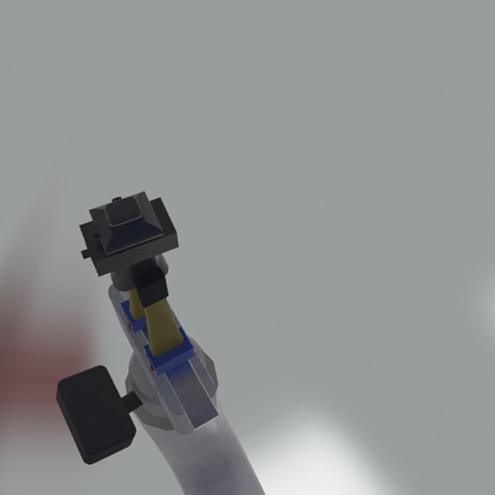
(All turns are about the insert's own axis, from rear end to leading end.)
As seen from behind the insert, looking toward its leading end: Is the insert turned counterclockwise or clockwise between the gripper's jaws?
counterclockwise
